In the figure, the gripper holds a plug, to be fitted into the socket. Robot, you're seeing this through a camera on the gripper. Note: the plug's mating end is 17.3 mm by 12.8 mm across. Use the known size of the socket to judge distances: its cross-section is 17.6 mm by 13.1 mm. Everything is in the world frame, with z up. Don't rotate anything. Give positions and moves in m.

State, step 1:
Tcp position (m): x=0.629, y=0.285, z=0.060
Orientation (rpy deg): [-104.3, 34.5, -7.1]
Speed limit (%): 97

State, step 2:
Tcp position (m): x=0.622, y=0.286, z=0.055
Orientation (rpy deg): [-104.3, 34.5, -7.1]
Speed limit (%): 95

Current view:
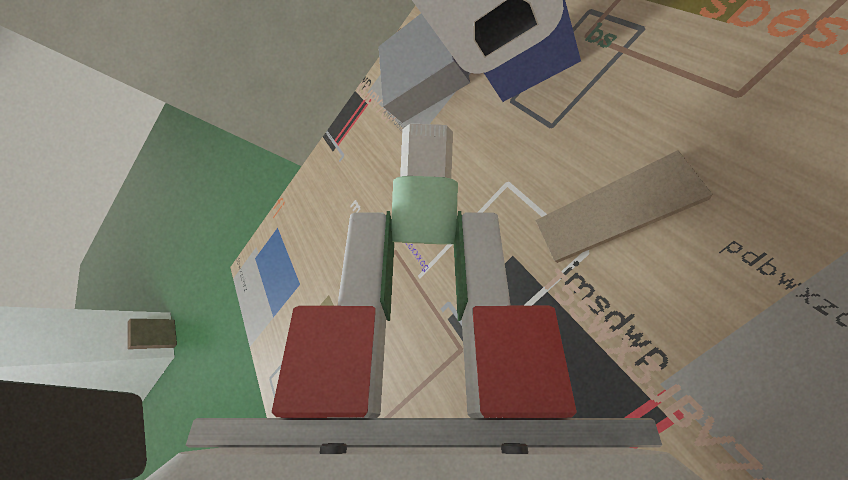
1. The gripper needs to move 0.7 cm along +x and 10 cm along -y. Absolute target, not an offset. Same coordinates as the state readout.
x=0.629, y=0.186, z=0.055
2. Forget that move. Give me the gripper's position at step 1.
x=0.629, y=0.285, z=0.060
